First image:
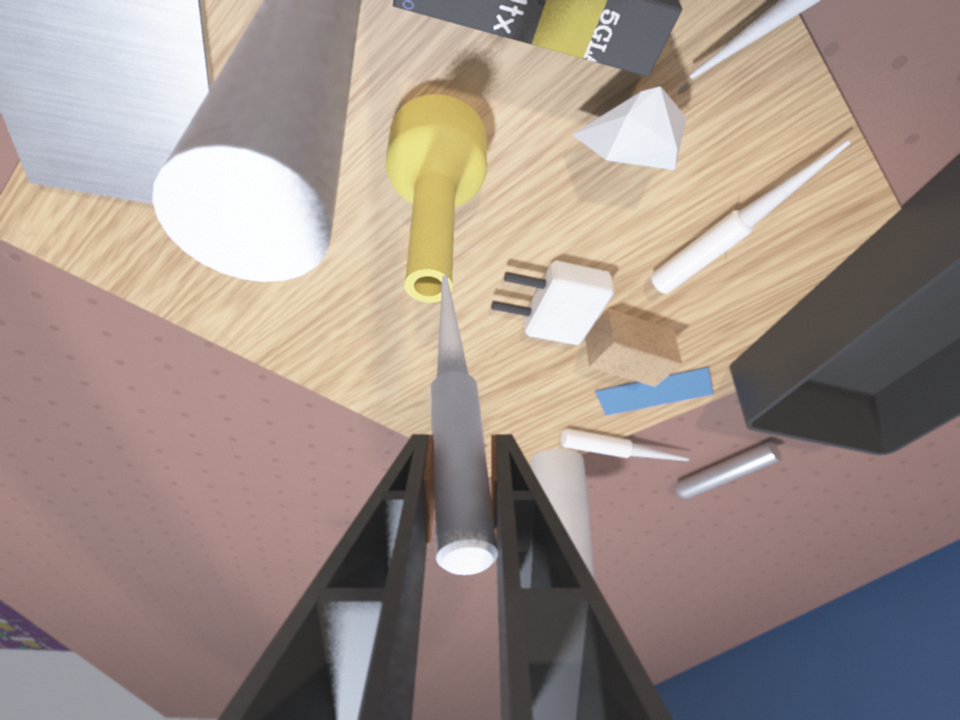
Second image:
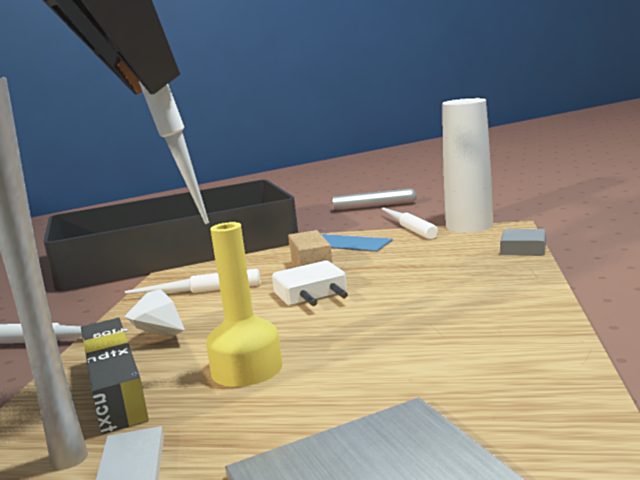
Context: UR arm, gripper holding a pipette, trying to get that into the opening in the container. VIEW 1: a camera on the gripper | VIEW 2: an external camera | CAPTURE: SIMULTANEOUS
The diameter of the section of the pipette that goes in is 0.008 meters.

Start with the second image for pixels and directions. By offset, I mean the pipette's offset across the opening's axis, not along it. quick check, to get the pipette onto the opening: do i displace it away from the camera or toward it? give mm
toward the camera, 2 mm
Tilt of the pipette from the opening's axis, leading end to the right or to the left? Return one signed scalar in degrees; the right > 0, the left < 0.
11
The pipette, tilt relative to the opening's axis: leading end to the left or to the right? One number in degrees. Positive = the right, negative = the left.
11
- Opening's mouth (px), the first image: (428, 286)
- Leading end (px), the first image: (444, 277)
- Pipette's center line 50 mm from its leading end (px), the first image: (455, 408)
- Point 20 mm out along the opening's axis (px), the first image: (424, 340)
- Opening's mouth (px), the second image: (225, 226)
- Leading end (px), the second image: (207, 223)
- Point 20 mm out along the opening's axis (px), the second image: (219, 184)
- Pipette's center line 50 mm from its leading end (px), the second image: (166, 117)
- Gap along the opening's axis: 3 mm
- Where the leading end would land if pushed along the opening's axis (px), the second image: (207, 228)
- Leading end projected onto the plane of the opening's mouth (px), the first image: (445, 270)
